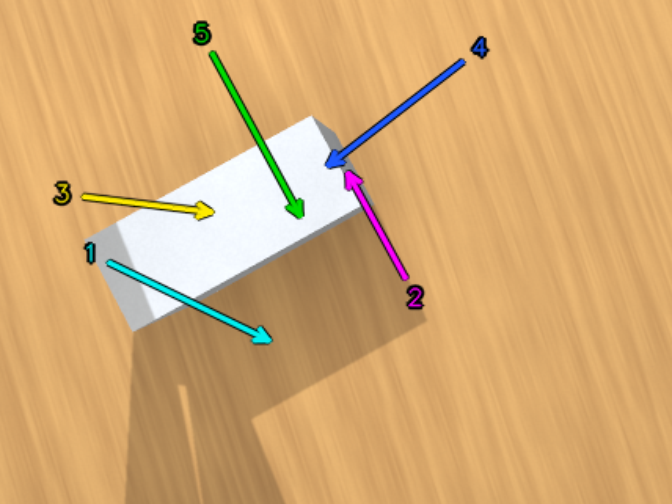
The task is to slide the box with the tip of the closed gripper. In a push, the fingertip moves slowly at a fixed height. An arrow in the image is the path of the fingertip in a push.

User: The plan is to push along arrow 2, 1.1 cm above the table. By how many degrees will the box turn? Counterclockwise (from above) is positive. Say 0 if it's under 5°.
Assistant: 25
